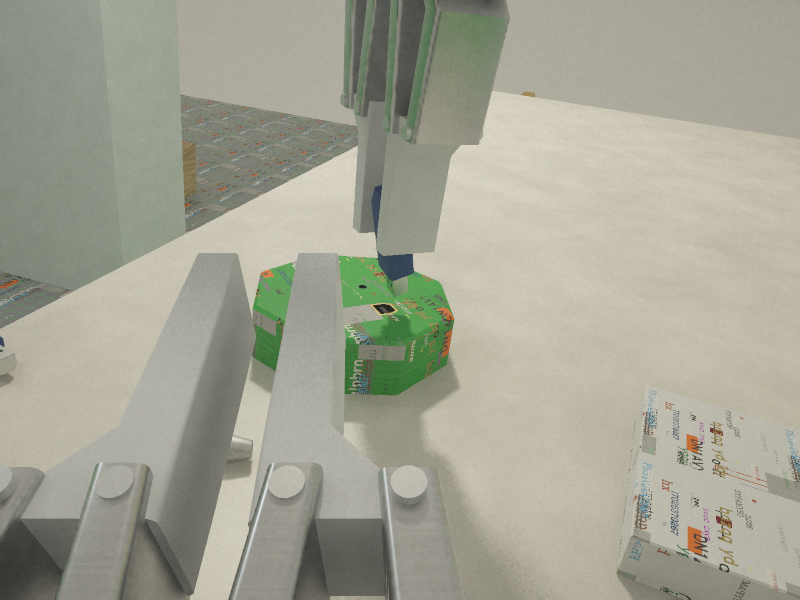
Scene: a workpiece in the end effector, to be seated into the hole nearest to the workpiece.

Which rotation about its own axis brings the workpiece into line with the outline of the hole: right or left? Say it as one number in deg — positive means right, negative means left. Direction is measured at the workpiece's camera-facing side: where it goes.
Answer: 3
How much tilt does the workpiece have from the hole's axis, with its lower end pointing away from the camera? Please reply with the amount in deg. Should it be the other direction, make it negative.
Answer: 17
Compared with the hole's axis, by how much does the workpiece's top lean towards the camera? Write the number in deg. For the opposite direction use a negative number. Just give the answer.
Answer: 17
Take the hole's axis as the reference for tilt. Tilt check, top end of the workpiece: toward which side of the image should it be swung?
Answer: Right
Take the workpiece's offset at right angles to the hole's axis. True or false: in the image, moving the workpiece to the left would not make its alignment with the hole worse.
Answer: True
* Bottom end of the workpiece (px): (398,289)
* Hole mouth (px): (384,308)
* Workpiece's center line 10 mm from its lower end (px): (396,272)
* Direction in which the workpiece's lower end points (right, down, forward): [0.07, 0.73, 0.68]
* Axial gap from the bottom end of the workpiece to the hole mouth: 10 mm
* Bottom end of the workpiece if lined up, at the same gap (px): (386,288)
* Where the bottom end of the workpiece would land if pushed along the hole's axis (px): (395,309)
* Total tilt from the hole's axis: 20°
